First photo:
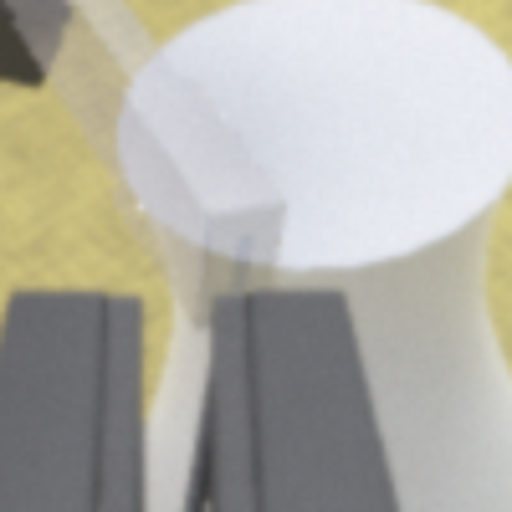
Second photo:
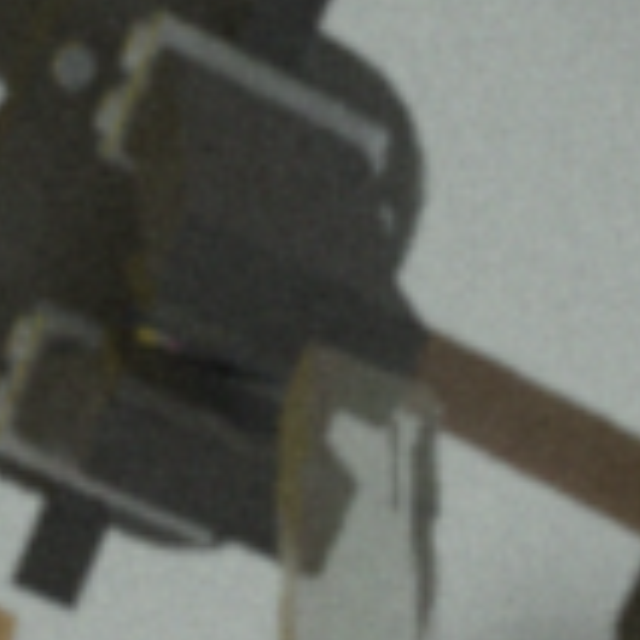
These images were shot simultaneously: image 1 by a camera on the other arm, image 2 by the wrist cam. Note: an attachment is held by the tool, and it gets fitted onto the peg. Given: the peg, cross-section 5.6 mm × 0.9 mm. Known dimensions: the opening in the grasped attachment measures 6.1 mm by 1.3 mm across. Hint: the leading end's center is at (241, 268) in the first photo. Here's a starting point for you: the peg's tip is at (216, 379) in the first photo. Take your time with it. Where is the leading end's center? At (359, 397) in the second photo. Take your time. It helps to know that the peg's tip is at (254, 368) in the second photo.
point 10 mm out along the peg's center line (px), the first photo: (230, 299)
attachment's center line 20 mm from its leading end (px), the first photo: (142, 124)
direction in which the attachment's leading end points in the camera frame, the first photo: [0.39, 0.67, -0.63]
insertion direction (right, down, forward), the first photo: [-0.13, 0.70, -0.71]
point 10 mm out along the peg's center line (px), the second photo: (273, 370)
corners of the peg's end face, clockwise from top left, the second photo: (224, 347), (287, 377), (282, 388), (220, 358)
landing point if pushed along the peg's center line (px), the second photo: (350, 395)
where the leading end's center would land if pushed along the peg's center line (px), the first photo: (236, 296)
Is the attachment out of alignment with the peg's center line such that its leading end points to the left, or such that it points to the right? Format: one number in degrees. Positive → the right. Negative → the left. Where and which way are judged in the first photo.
+30
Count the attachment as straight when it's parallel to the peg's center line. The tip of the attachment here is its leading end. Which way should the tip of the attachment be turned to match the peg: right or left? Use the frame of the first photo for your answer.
Left
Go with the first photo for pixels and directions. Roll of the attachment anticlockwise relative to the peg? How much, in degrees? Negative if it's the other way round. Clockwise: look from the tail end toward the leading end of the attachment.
+5
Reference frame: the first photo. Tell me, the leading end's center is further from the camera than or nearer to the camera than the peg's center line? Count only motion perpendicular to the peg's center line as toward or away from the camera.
nearer
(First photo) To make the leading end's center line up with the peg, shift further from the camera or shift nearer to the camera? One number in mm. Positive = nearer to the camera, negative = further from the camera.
-8.4
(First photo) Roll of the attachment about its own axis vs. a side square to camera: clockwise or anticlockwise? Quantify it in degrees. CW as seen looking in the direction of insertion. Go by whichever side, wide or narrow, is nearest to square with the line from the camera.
33 degrees anticlockwise
